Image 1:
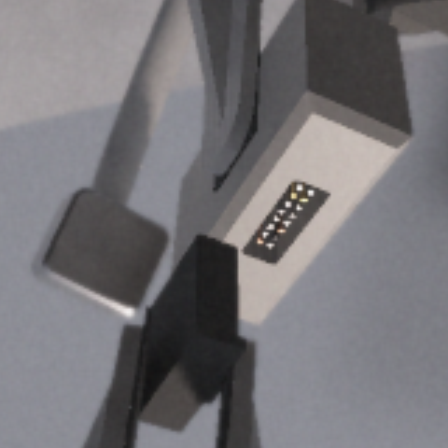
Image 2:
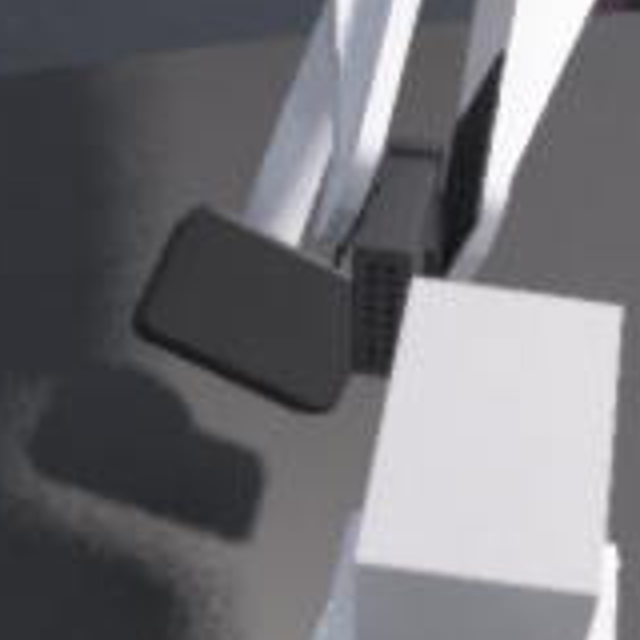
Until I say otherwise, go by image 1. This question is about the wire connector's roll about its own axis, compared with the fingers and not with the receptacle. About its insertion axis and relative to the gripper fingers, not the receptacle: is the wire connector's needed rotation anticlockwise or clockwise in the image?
anticlockwise
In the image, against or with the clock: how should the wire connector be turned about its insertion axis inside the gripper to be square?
against the clock
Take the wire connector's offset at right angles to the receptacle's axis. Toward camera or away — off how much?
3.9 mm toward the camera.
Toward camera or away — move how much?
3.9 mm away from the camera.
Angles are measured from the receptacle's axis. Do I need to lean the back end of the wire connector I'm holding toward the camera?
No.
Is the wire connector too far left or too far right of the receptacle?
left
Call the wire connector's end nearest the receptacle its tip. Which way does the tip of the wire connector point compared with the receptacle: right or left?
Left
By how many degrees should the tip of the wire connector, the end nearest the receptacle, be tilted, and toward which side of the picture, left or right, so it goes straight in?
3° to the right
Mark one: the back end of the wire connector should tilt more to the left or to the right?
left
